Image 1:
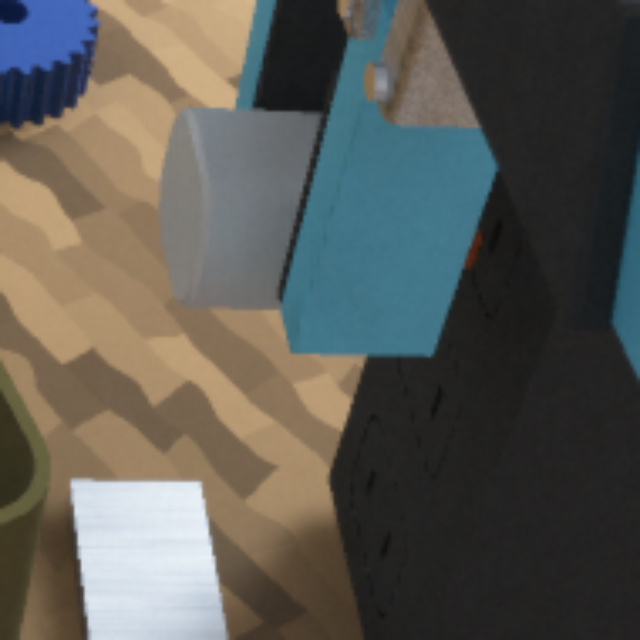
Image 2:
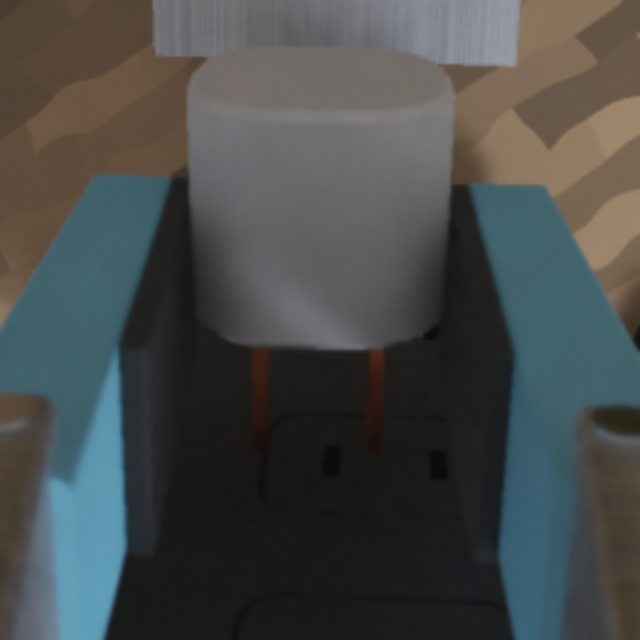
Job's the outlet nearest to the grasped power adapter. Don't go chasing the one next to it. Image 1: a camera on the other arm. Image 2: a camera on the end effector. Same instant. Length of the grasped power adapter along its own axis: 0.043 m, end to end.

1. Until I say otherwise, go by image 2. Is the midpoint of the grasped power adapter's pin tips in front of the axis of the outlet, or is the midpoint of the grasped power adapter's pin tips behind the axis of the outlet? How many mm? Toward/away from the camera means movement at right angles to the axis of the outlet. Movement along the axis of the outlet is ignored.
5.7 mm in front

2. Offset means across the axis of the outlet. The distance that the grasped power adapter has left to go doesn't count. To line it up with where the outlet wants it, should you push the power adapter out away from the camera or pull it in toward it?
Push out

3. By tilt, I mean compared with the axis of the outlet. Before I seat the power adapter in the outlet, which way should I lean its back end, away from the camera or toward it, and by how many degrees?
Away from the camera, by 2 degrees.

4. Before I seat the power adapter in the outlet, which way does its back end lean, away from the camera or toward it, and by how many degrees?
Toward the camera, by 2 degrees.
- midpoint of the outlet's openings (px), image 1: (484, 206)
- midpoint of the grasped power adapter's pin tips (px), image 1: (466, 217)
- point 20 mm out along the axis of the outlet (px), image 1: (355, 202)
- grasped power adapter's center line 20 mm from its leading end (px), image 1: (333, 212)
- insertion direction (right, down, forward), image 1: [0.99, 0.04, 0.12]
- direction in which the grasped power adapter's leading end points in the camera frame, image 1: [0.99, 0.06, 0.15]
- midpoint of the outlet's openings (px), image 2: (385, 462)
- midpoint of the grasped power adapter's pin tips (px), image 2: (317, 438)
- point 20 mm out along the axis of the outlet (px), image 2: (391, 310)
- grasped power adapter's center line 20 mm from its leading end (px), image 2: (319, 279)
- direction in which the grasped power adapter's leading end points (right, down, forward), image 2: [-0.02, 0.91, 0.41]
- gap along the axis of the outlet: 6.2 mm
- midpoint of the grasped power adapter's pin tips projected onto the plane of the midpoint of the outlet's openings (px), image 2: (316, 485)
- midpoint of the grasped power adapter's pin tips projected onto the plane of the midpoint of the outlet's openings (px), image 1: (507, 218)

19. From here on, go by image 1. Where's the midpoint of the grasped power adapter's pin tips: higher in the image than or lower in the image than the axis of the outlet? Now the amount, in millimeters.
1.7 mm lower

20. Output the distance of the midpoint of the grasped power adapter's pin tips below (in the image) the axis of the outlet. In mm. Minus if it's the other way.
1.7
